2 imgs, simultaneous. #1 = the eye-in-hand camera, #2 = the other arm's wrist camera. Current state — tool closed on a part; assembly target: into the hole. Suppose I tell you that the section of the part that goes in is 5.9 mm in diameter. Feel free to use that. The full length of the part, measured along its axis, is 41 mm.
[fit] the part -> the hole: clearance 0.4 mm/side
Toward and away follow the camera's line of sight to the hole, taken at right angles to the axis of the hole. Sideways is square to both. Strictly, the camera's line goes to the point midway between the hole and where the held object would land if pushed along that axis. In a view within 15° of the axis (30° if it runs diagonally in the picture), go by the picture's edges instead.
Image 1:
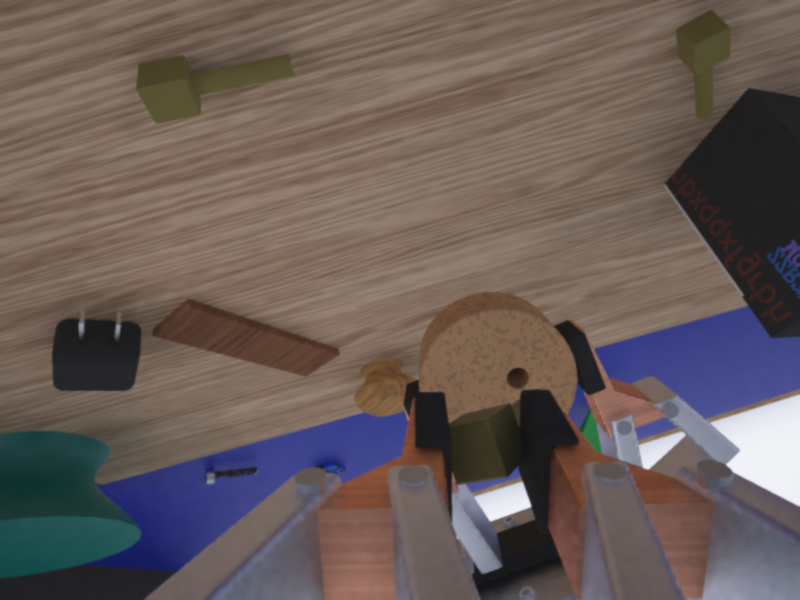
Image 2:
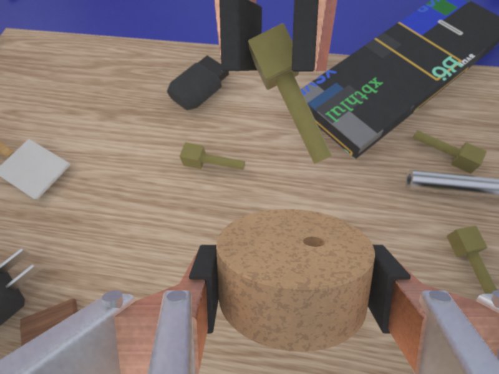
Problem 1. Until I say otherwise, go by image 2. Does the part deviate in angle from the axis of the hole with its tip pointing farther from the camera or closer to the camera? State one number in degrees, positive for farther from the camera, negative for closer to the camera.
-15
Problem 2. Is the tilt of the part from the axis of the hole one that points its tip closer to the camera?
Yes
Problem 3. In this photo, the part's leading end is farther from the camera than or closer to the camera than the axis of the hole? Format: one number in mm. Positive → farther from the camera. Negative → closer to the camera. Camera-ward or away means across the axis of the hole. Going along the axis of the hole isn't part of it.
5
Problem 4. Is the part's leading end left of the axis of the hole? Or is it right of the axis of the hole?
Right
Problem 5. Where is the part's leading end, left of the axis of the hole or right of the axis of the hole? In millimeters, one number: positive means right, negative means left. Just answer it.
1
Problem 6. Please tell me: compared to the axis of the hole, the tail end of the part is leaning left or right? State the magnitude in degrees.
Left, 29 deg
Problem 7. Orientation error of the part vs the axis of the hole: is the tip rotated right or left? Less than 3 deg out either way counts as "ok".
Right
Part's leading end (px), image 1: (537, 400)
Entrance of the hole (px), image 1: (518, 378)
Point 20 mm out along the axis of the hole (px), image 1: (532, 408)
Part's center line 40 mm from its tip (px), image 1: (472, 452)
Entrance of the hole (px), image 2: (313, 240)
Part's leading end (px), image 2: (323, 159)
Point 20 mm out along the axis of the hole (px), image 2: (318, 180)
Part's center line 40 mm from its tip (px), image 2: (266, 41)
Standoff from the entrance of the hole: 25 mm
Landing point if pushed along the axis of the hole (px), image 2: (317, 233)
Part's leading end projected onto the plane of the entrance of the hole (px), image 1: (519, 363)
